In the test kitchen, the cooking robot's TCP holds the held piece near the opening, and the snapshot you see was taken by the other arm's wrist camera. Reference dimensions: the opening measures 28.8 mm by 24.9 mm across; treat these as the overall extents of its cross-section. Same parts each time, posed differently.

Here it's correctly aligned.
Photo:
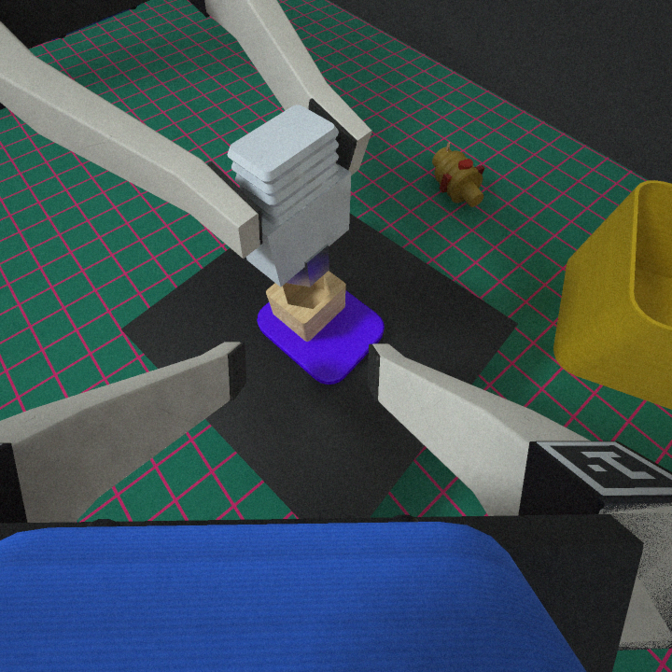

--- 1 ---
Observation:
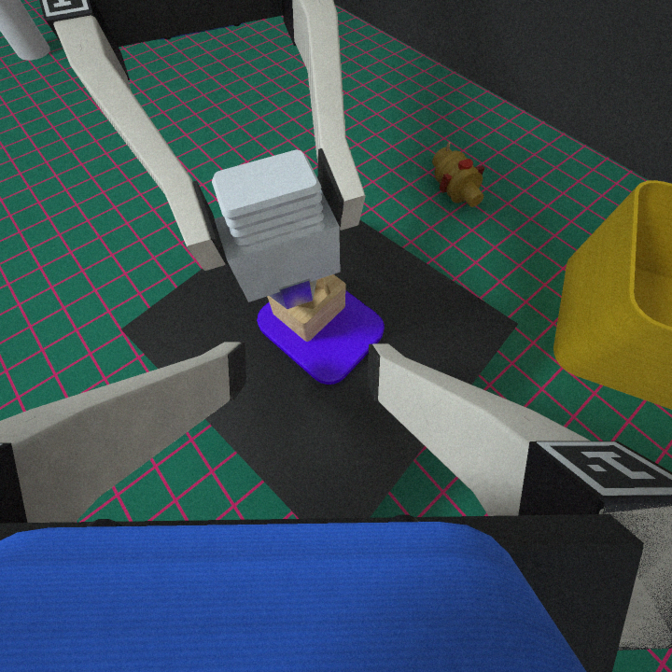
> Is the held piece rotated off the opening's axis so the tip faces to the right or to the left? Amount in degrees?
right, 1 degree
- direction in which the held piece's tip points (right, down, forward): [0.01, 0.39, 0.92]

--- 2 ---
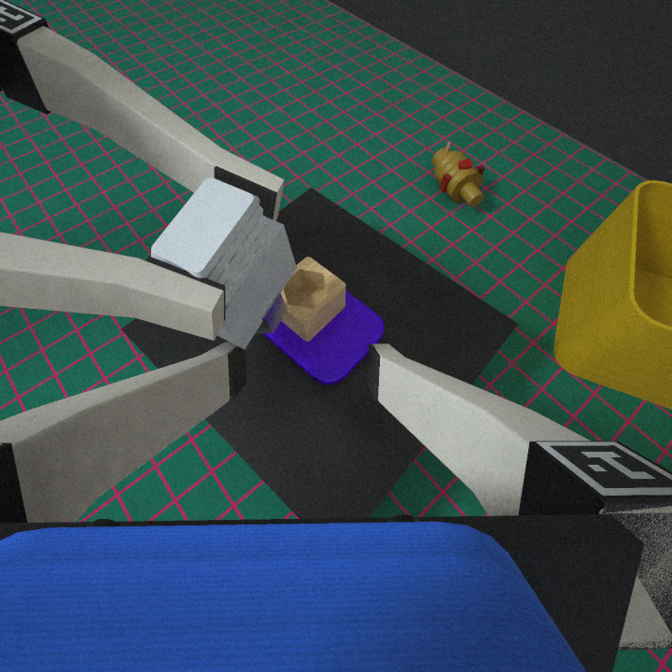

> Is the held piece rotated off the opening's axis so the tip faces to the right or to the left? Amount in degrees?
right, 4 degrees

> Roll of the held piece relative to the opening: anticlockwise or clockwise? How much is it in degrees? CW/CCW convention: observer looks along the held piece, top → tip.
anticlockwise, 14 degrees
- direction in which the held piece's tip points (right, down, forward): [0.04, 0.32, 0.95]

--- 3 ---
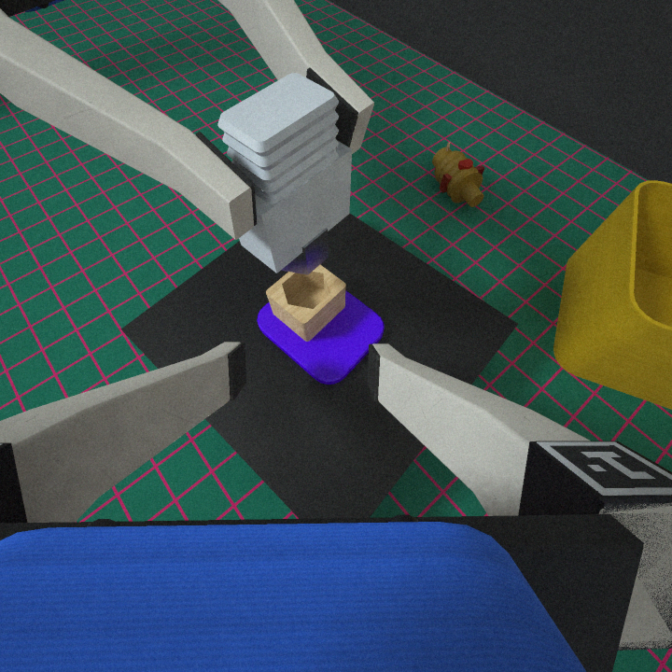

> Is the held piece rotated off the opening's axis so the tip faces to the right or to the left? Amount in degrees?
0 degrees

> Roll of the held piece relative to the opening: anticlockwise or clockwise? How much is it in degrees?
0 degrees
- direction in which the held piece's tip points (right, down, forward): [-0.01, 0.43, 0.90]

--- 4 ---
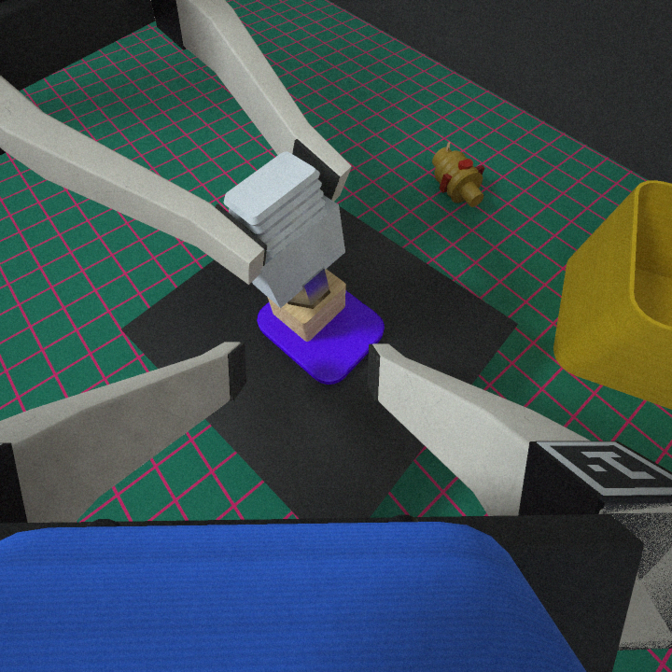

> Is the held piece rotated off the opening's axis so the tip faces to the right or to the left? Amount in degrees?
right, 6 degrees

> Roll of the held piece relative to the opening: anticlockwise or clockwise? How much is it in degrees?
clockwise, 3 degrees
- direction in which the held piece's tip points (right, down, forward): [0.11, 0.43, 0.90]

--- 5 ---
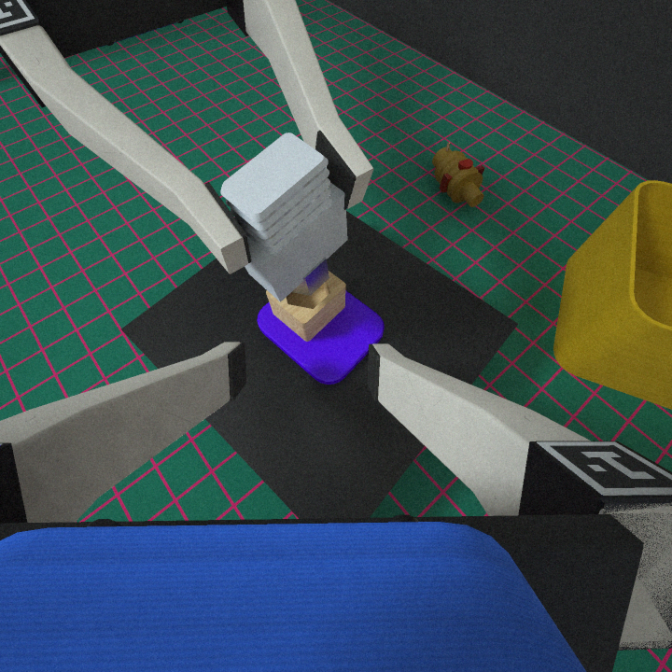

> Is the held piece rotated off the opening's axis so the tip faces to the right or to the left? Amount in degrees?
right, 4 degrees

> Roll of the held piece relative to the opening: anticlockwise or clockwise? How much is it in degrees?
clockwise, 2 degrees
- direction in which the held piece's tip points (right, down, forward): [0.05, 0.32, 0.95]

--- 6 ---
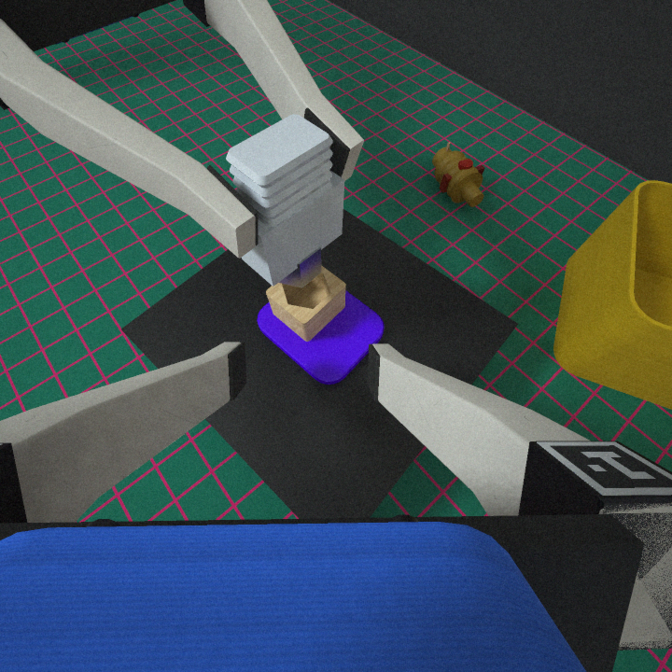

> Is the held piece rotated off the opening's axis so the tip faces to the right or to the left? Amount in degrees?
left, 2 degrees

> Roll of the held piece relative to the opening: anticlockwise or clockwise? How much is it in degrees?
clockwise, 2 degrees
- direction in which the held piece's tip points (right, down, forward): [-0.03, 0.44, 0.90]

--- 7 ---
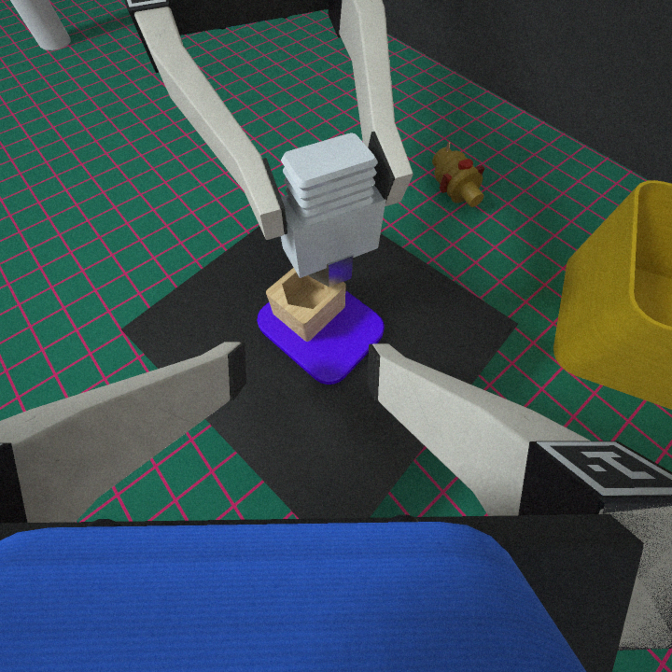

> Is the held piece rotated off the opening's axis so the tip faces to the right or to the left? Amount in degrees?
left, 1 degree

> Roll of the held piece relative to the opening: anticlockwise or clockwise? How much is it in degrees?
clockwise, 21 degrees
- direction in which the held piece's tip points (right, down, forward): [-0.02, 0.46, 0.89]
